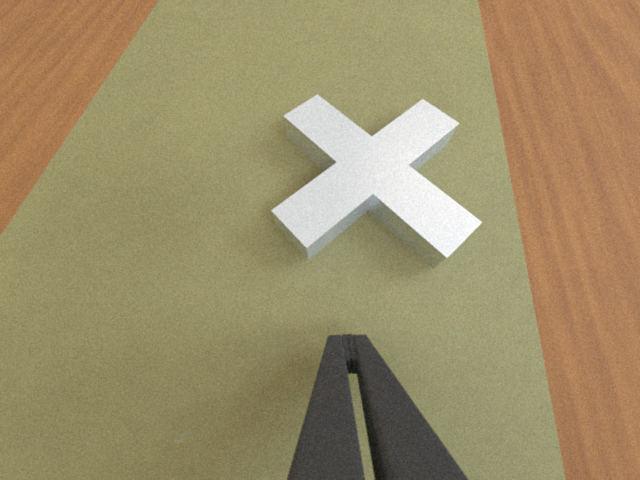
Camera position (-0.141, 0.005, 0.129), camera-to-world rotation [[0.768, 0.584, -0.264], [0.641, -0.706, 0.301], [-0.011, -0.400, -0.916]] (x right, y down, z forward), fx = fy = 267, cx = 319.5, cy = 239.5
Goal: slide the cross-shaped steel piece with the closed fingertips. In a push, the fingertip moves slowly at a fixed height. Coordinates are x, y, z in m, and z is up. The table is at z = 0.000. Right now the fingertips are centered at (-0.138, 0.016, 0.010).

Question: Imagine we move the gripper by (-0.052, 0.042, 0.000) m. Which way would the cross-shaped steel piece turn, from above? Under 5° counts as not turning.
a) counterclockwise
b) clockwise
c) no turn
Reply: b

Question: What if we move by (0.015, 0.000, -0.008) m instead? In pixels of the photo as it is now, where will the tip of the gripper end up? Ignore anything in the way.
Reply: (372, 365)

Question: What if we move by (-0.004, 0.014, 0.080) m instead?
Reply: (421, 224)

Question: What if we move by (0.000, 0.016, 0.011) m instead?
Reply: (374, 305)

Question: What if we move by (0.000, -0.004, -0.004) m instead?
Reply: (341, 347)

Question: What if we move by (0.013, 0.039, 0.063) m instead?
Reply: (518, 223)
